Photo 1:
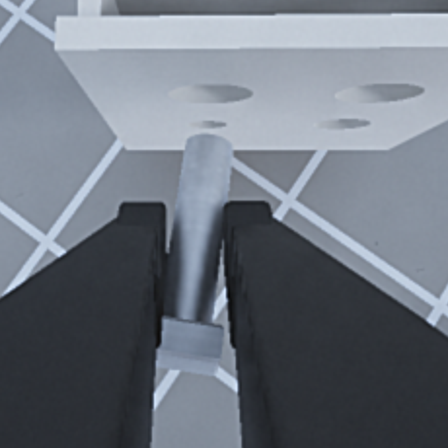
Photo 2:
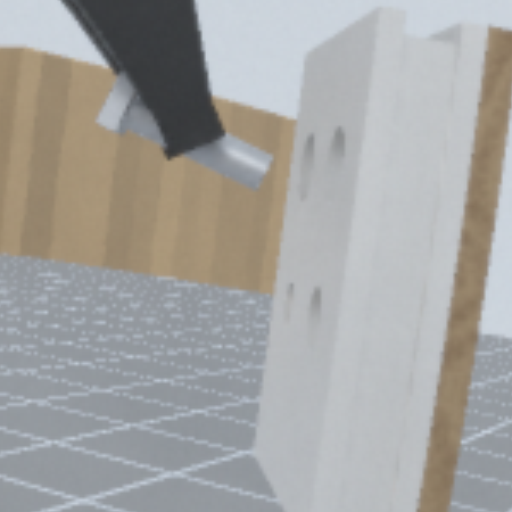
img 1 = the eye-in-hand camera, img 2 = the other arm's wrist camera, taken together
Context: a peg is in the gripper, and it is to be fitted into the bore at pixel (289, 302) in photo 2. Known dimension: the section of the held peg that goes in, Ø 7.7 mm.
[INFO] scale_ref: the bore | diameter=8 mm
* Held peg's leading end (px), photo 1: (209, 145)
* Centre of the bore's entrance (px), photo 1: (207, 124)
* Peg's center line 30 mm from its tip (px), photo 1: (182, 338)
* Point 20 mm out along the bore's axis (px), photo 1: (208, 227)
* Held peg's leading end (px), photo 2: (265, 173)
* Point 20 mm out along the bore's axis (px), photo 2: (187, 291)
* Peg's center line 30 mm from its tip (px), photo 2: (125, 107)
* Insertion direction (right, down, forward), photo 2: [0.98, 0.09, 0.16]
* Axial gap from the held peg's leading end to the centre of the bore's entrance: 8 mm
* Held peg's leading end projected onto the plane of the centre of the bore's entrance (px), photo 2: (305, 179)
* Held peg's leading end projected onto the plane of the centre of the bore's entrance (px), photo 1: (209, 97)
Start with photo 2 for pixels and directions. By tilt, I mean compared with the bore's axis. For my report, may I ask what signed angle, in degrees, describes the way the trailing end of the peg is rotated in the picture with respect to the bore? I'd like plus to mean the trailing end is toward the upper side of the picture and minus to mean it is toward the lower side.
+20°
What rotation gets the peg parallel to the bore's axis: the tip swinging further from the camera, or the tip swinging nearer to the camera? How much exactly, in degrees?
Further, 8°
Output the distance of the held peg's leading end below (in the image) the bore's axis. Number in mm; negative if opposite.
-24
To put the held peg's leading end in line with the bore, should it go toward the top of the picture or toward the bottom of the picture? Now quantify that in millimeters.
Down, 24 mm
